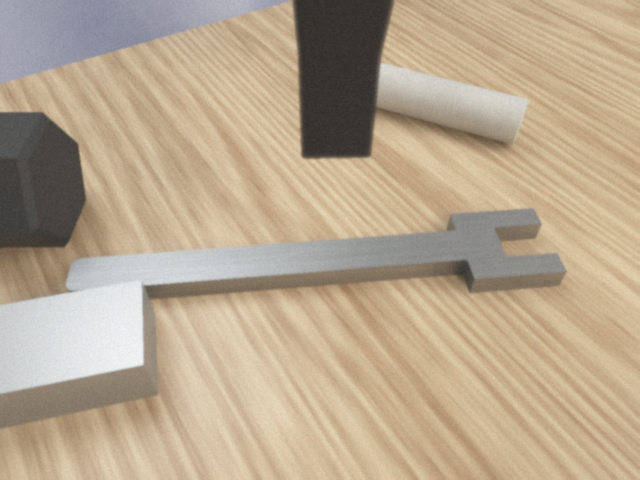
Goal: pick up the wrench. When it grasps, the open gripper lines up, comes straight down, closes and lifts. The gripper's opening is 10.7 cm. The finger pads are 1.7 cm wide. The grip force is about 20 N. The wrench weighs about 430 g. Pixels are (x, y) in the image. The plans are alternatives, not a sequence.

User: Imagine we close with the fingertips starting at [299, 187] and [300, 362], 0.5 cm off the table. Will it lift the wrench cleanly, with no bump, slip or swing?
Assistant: Yes.

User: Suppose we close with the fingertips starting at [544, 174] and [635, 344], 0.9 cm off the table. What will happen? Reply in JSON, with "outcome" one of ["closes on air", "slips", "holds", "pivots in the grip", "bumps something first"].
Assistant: {"outcome": "closes on air"}

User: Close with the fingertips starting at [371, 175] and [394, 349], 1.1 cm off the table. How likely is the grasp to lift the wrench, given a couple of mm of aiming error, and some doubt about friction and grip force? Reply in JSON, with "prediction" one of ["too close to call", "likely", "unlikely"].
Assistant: {"prediction": "too close to call"}
